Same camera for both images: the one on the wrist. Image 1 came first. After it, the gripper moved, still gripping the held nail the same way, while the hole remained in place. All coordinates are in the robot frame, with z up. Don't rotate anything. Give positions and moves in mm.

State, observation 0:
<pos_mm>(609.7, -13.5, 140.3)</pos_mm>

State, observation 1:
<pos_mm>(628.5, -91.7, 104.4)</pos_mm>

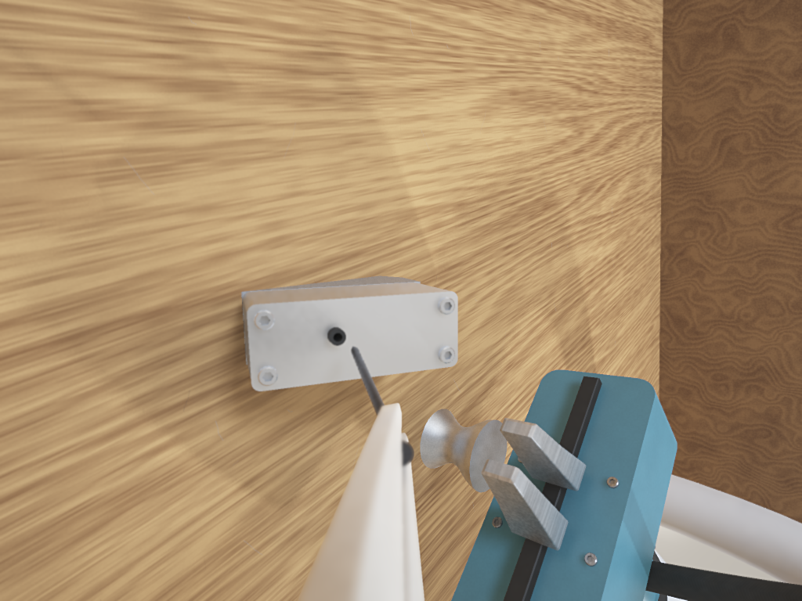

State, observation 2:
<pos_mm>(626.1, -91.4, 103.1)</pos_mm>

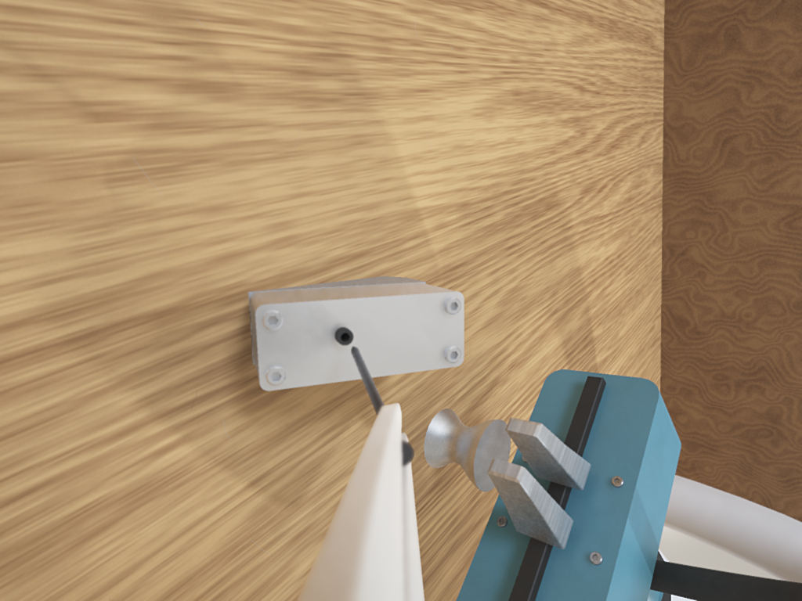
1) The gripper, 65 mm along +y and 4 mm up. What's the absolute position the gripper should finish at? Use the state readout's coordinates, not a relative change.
(626.1, -26.4, 107.1)

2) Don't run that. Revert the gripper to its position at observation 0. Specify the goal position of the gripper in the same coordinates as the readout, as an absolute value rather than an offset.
(609.7, -13.5, 140.3)
